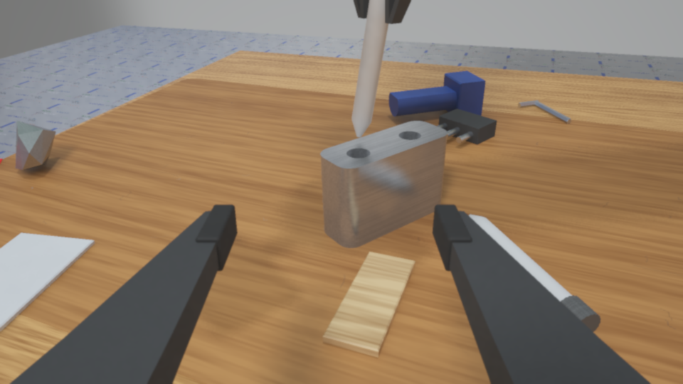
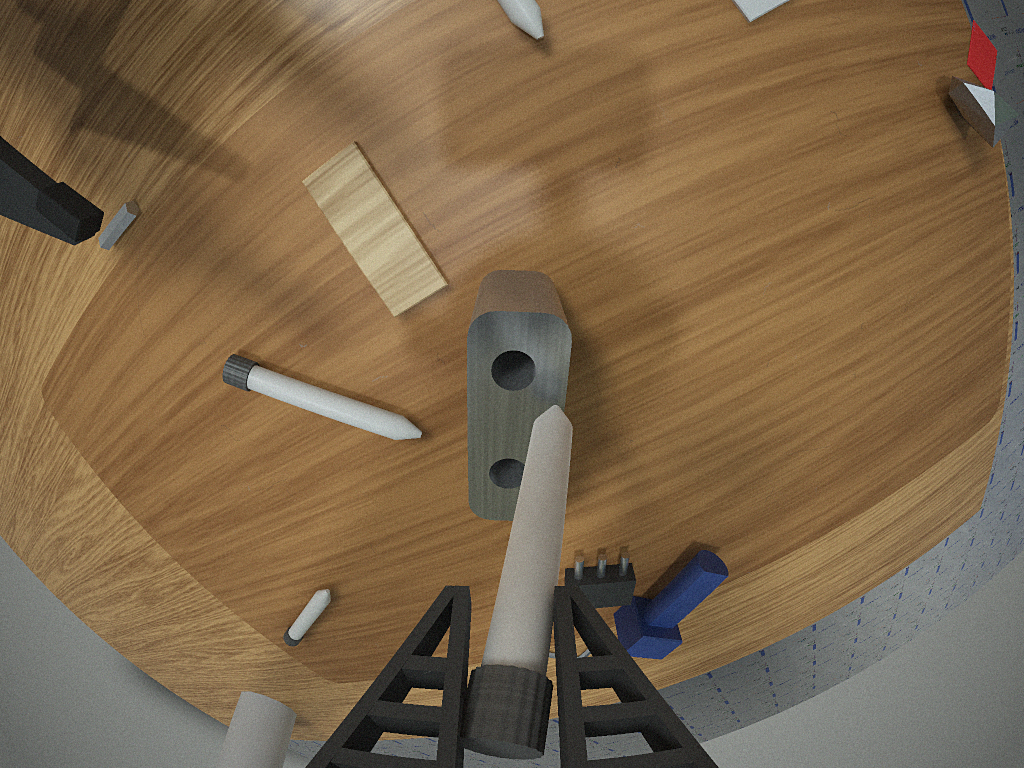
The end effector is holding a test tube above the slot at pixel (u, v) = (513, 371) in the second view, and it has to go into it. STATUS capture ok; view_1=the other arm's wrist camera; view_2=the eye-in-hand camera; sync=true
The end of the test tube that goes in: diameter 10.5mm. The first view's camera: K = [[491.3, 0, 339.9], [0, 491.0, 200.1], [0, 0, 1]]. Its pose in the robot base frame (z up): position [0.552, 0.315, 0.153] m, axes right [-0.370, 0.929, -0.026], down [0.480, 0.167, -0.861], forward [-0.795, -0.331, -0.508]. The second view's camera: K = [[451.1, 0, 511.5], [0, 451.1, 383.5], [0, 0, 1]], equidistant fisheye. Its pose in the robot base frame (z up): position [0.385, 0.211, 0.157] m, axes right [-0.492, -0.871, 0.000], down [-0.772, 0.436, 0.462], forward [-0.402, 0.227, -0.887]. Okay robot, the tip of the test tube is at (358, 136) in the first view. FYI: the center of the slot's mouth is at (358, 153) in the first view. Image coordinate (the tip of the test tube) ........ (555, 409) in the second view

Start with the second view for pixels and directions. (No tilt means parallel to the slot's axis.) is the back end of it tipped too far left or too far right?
left
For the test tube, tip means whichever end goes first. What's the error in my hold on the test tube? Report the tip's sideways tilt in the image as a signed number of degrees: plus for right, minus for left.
9°
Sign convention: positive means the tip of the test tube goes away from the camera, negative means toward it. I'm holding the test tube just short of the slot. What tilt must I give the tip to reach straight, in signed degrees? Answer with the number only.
3
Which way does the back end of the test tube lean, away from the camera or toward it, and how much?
Away from the camera, 3 degrees.
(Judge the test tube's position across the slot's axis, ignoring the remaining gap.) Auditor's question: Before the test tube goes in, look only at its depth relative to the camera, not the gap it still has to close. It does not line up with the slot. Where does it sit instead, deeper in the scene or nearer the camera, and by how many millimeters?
Deeper in the scene, 12 mm
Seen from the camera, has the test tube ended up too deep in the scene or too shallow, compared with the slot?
Too deep
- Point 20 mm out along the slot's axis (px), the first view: (358, 115)
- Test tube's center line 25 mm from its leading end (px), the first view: (366, 92)
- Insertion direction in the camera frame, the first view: [0.03, 0.86, 0.51]
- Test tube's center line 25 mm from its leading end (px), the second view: (547, 468)
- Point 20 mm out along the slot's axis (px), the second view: (513, 408)
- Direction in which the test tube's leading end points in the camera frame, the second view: [0.16, -0.51, 0.84]
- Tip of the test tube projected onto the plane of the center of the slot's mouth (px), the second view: (554, 404)
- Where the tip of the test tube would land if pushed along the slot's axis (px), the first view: (358, 140)
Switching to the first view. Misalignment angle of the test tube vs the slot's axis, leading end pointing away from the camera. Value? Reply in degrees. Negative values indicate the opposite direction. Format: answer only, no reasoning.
5
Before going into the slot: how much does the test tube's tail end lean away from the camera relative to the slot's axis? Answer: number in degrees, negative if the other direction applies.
-5
